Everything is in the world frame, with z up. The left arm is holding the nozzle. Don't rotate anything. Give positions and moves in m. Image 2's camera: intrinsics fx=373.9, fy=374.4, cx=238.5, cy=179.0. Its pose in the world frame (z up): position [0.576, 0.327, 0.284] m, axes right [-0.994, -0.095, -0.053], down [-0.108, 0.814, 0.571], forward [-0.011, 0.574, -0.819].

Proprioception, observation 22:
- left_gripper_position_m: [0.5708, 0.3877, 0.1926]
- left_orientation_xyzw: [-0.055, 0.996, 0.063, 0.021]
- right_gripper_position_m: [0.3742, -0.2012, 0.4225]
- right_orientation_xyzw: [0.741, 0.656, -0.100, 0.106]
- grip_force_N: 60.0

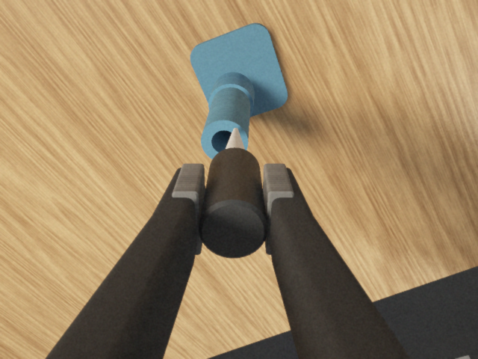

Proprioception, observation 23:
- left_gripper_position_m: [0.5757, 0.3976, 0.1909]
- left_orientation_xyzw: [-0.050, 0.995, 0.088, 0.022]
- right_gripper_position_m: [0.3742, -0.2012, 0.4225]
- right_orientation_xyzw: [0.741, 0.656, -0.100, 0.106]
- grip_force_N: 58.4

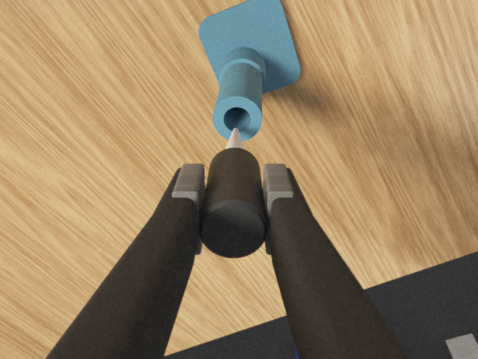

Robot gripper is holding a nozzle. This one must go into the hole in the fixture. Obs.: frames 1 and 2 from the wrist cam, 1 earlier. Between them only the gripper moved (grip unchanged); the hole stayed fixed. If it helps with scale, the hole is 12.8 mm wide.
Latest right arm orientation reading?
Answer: [0.741, 0.656, -0.100, 0.106]
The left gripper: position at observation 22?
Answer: [0.5708, 0.3877, 0.1926]
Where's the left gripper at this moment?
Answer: [0.5757, 0.3976, 0.1909]
